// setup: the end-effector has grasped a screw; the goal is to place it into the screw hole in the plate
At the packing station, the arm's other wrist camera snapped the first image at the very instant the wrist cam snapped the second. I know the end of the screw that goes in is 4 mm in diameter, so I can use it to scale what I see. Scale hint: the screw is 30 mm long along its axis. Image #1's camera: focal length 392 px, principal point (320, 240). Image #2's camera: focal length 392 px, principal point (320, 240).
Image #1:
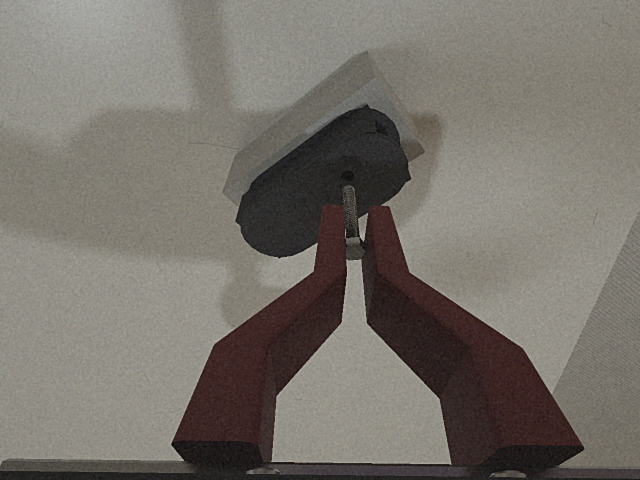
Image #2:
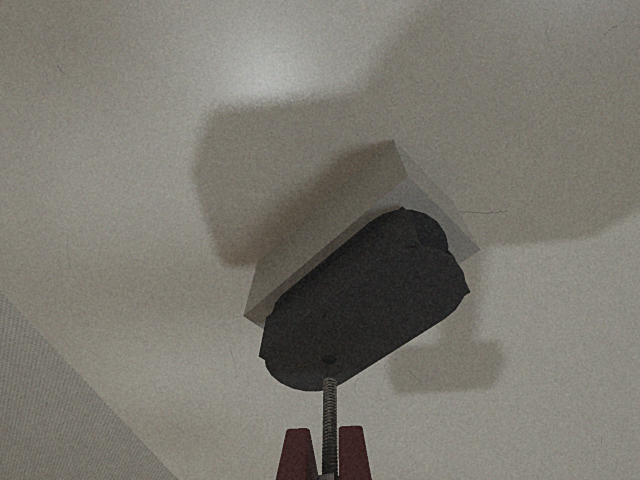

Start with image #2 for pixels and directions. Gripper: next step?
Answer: It's lined up and straight, so push it straight in.
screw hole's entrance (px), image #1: (347, 176)
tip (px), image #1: (348, 190)
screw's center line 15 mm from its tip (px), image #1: (351, 218)
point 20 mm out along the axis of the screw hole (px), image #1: (351, 212)
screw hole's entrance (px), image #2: (329, 359)
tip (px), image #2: (330, 381)
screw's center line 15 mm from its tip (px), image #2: (329, 430)
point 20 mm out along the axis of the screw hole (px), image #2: (329, 419)
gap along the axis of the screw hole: 8 mm
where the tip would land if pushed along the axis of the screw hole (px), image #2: (330, 359)
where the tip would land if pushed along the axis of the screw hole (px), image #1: (347, 176)
